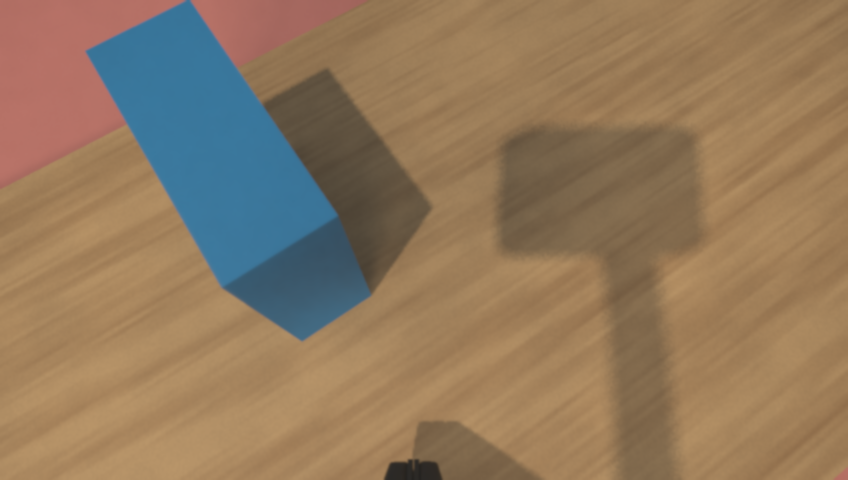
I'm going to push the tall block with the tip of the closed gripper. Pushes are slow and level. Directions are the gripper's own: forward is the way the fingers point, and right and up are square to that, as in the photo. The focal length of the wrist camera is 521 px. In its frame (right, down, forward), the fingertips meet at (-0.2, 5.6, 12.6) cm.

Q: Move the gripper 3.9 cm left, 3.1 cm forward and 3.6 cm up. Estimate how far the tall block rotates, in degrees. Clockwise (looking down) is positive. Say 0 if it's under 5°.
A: 13
